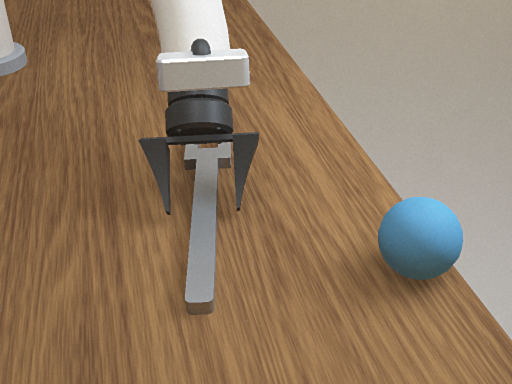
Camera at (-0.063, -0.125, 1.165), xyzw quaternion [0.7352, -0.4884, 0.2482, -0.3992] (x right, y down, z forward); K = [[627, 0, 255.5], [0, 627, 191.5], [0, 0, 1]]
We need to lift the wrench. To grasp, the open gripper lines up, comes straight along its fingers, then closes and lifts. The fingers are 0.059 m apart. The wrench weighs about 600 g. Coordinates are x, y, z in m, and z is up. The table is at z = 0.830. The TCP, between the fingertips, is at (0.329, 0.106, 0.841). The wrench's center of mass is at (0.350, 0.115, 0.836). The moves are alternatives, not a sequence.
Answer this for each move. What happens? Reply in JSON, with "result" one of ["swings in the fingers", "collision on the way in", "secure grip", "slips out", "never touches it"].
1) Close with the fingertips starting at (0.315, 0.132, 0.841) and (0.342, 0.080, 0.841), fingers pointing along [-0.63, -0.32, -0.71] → {"result": "secure grip"}
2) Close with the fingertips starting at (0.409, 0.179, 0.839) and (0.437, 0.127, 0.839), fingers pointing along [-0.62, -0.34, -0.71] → {"result": "swings in the fingers"}
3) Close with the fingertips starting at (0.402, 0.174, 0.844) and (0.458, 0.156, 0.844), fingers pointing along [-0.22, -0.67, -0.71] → {"result": "slips out"}
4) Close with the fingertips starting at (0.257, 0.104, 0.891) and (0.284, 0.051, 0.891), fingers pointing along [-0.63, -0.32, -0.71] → {"result": "never touches it"}
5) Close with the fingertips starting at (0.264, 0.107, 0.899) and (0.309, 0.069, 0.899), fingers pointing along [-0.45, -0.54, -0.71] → {"result": "never touches it"}
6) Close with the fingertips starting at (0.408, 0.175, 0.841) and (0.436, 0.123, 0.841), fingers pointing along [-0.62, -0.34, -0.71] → {"result": "swings in the fingers"}
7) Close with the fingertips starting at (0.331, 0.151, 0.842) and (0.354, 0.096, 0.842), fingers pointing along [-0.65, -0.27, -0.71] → {"result": "secure grip"}
